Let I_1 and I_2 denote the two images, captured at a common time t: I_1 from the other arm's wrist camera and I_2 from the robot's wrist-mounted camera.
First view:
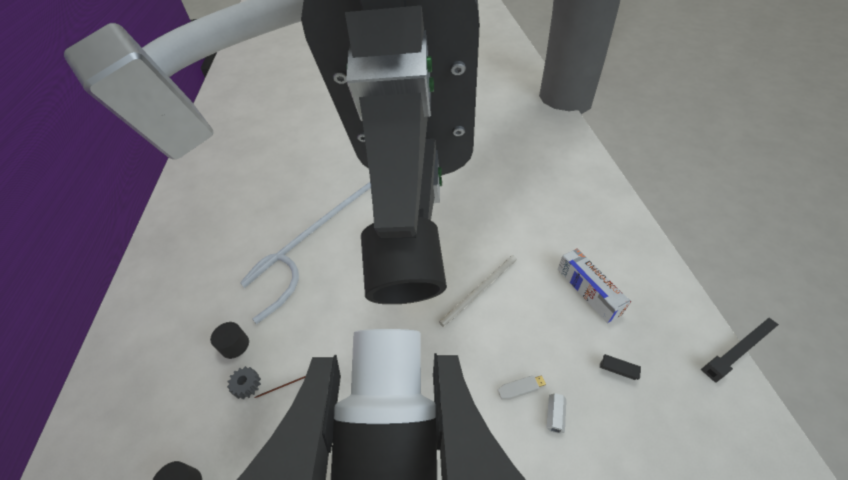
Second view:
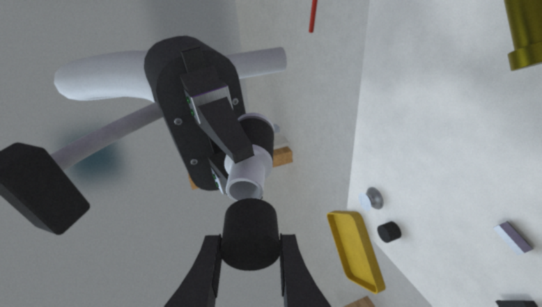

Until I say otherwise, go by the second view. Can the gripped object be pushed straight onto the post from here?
No. Tilt the gripped object's rear end 4° left and 8° away from the camera, pivoting on its leading end. Move the gripped object 5.0 mm left and 4.4 mm toward the camera. Then guide it straight on.
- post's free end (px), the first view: (387, 331)
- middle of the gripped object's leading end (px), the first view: (406, 293)
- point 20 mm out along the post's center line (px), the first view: (388, 265)
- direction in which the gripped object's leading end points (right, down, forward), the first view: [0.12, 0.91, -0.40]
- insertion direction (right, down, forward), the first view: [0.01, 0.95, -0.30]
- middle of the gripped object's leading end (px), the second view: (251, 217)
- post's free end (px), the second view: (244, 191)
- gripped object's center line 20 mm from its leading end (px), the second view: (250, 251)
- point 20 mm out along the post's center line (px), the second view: (239, 224)
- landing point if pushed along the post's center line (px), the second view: (253, 198)
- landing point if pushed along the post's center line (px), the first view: (406, 332)
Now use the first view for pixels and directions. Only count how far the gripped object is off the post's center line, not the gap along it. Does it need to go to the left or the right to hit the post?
left
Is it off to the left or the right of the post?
right
